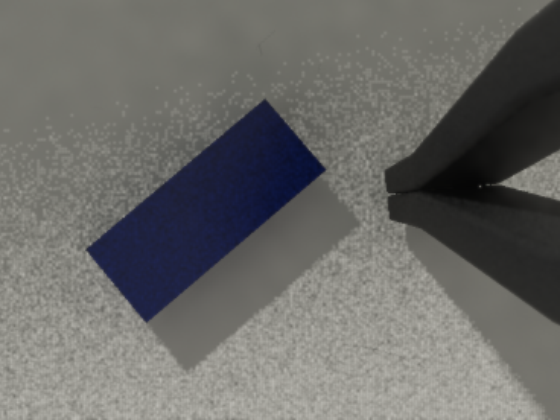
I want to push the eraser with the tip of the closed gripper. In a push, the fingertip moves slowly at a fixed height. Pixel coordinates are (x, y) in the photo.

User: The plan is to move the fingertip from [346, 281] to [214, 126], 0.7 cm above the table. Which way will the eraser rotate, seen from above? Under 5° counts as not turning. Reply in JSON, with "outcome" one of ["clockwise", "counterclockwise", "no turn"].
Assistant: {"outcome": "counterclockwise"}
